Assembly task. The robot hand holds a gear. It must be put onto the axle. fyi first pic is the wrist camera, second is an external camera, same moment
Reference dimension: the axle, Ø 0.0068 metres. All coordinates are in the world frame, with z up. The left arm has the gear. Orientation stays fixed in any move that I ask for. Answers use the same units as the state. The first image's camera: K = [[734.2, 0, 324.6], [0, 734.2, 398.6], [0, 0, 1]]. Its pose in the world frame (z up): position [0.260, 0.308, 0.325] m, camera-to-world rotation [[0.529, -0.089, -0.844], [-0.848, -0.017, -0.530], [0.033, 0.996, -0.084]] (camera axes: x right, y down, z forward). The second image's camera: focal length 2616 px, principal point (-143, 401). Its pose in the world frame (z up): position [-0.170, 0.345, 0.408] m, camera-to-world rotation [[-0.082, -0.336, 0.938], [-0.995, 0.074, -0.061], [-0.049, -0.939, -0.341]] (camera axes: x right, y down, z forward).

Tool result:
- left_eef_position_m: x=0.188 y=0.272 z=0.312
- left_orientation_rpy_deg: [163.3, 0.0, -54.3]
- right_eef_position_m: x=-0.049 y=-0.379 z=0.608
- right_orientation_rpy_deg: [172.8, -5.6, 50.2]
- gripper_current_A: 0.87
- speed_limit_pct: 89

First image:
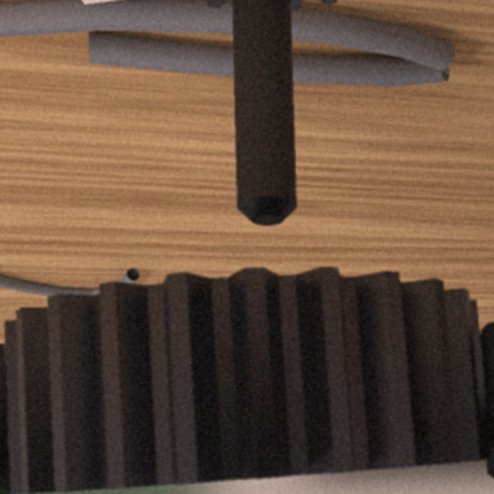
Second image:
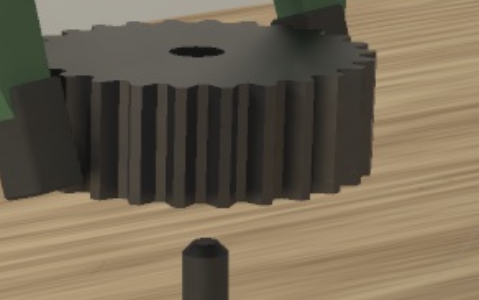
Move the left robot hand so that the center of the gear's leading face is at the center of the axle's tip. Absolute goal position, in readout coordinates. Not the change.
x=0.190 y=0.270 z=0.300
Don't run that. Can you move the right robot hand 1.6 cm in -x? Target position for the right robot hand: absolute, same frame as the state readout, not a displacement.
x=-0.065 y=-0.379 z=0.608
